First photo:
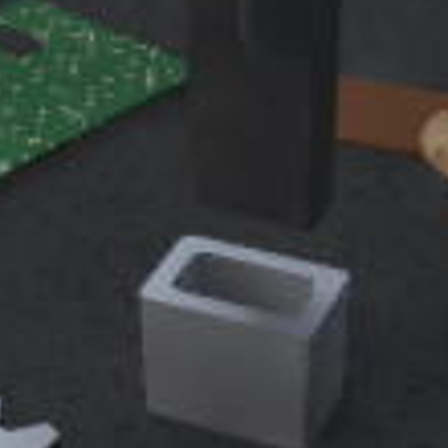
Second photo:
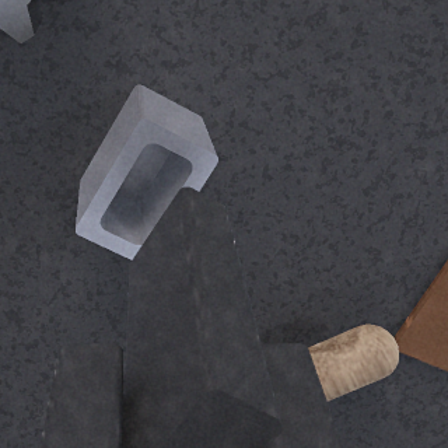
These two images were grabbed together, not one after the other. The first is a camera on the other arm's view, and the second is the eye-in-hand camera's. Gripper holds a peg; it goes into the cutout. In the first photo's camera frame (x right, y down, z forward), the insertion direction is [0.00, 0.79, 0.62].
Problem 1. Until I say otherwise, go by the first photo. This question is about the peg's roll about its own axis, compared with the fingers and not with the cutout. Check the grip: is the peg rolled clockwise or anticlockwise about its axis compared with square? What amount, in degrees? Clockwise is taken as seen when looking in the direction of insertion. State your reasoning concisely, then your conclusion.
Across its tip, its midline runs from [201, 184] to [325, 215]
Square in the fingers, that would run from [195, 204] to [328, 194]
So it's rolled about 31° clockwise
So: Clockwise, 31°
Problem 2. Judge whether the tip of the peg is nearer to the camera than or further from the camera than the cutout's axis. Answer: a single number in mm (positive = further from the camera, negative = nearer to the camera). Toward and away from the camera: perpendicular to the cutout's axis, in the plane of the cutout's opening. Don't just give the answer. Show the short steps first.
The first photo: tip at [262, 199], cutout at [244, 283]
The second photo: tip at [177, 239], cutout at [146, 195]
Let g be the gap along the axis, d the offset away from the first photo's camera, and s the offset to the right in the first photo
s ≈ 2.4 mm
In the first photo it looks 11.6 mm out along the axis: 0.8 g + 0.59 d = 11.6
In the second photo it looks 4.4 mm across the axis (right is positive): 0.97 d - 0.23 s = 4.4
Solving: g = 10.7 mm, d = 5.1 mm
So: 5.1
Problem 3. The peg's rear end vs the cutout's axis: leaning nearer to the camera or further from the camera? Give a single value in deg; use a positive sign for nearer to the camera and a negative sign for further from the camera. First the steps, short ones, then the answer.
Tip at [262, 199]
20 mm back along its center line: [262, 74]
If it were straight, that would be at [262, 71]
The difference has a component of 3.7 px nearer to the camera
At about 3.59 px/mm, that's 3.7 / 3.59 = 1.0 mm
Its rear end leans asin(1.0 / 20) = 3° that way, so its tip points further from the camera
So: 3
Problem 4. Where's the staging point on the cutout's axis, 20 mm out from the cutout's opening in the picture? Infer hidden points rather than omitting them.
[244, 161]
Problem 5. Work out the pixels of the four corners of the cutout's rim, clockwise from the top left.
[195, 249], [322, 279], [296, 320], [166, 287]
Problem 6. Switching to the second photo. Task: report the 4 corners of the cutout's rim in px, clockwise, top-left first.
[148, 139], [196, 164], [143, 248], [96, 226]
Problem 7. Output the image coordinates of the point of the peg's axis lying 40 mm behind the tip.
[194, 420]
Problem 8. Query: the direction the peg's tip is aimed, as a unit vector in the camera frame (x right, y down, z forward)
[0.00, -0.32, 0.95]
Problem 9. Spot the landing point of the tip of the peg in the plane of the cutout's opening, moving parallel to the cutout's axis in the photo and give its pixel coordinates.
[172, 210]
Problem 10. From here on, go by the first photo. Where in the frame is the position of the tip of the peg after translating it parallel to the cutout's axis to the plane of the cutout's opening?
[262, 262]
